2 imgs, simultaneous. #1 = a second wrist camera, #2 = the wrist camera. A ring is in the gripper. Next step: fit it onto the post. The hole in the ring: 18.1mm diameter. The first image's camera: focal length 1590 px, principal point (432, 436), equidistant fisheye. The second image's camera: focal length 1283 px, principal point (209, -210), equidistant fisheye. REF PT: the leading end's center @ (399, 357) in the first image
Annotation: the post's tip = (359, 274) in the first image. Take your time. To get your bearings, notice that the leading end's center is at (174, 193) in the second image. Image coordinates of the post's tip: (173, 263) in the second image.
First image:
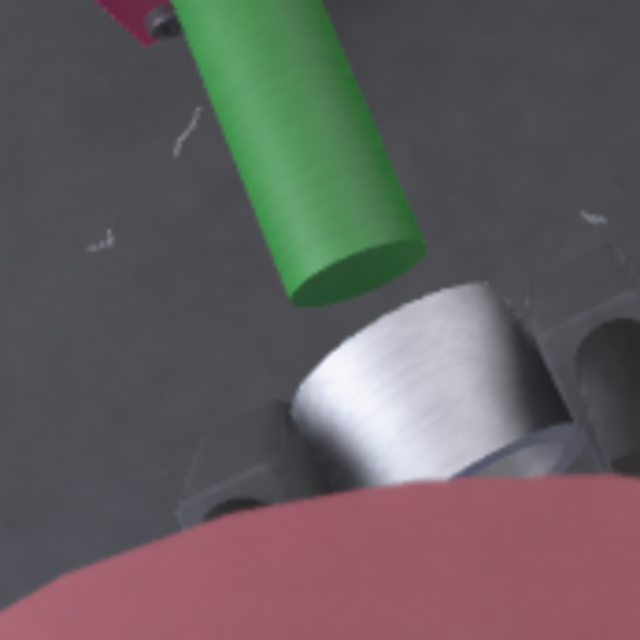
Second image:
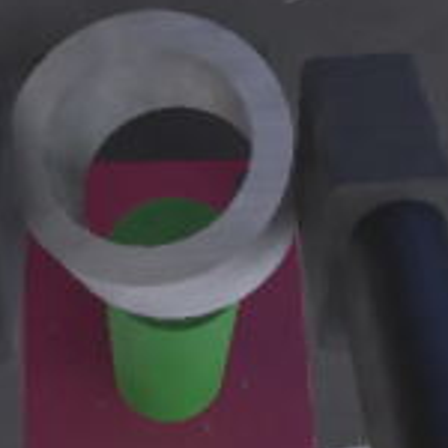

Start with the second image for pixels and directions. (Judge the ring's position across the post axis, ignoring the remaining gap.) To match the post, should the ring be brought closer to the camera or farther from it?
Closer

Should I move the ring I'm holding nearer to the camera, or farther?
I should move it nearer.

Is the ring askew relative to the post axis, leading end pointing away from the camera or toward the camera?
Away

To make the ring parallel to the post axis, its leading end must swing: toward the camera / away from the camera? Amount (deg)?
6.4° toward

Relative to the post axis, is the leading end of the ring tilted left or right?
Right

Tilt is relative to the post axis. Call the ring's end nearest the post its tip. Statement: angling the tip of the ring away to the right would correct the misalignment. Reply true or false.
false
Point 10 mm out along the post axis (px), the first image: (396, 365)
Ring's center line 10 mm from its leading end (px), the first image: (448, 439)
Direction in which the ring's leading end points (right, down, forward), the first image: [-0.49, -0.82, 0.29]
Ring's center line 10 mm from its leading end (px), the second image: (158, 165)
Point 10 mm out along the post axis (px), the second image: (175, 231)
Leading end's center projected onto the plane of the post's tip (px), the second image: (172, 221)
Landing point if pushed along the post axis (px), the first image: (368, 284)
